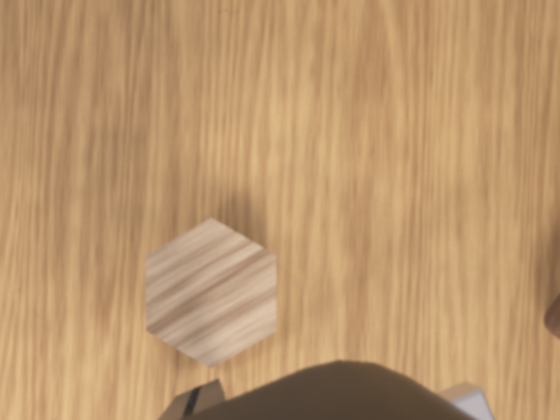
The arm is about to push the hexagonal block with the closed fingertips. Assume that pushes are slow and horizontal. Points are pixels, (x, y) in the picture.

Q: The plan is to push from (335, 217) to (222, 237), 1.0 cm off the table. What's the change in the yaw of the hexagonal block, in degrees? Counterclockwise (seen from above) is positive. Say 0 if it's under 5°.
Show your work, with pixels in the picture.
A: In the picture, it goes mostly left.
The center of mass is at (212, 291).
The push's line passes above the center of mass.
Pushing left, above the center of mass, turns it counterclockwise.
Answer: 25
